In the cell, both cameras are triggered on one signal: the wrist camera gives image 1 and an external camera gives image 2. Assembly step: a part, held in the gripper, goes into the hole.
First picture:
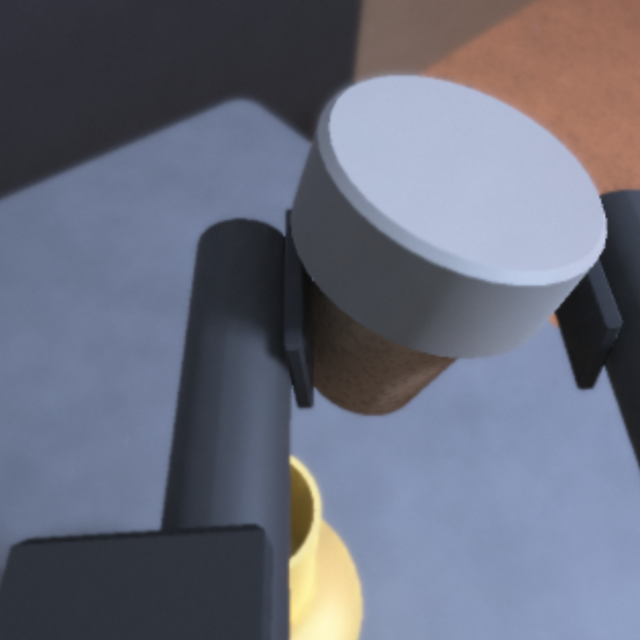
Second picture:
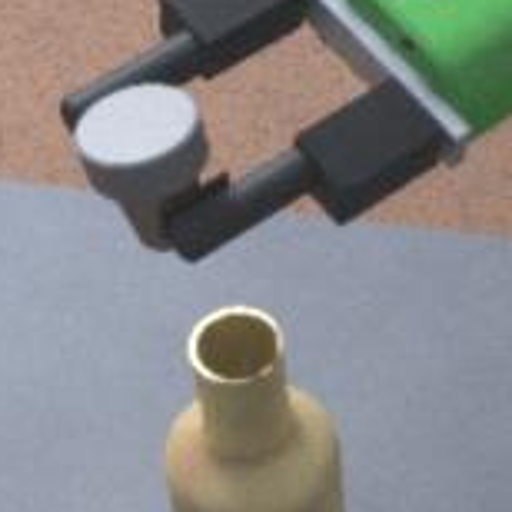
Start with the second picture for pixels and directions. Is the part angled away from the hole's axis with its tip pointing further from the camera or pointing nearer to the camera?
Nearer
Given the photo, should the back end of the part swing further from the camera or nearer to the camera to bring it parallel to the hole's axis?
Nearer
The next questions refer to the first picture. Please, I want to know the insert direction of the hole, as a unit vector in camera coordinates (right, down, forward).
[-0.08, 0.64, 0.77]
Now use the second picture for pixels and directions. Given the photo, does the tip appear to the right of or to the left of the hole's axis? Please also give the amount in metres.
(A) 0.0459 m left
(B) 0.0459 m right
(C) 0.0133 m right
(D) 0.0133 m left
D
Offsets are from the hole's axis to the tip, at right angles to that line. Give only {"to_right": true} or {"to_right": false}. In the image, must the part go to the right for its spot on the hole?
{"to_right": true}
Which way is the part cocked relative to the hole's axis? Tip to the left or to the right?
Right
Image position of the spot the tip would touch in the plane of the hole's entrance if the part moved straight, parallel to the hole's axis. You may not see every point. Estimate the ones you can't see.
[187, 319]
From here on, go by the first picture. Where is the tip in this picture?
[361, 361]
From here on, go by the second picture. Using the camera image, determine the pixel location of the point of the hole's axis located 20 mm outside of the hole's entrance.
[230, 305]
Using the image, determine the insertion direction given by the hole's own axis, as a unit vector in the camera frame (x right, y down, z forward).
[-0.02, 0.59, 0.81]
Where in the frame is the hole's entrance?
[236, 345]
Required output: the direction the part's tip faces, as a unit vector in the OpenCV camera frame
[0.13, 0.69, 0.71]
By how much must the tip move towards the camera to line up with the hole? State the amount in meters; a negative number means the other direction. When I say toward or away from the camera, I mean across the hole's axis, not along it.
0.0125
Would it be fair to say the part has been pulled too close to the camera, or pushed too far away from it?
pushed
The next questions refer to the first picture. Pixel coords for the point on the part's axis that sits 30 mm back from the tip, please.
[437, 220]
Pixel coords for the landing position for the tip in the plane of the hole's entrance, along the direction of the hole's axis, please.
[338, 482]
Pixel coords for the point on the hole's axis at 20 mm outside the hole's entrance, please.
[248, 462]
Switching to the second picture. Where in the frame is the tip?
[171, 229]
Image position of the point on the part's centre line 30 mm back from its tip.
[144, 148]
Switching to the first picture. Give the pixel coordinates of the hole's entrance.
[250, 509]
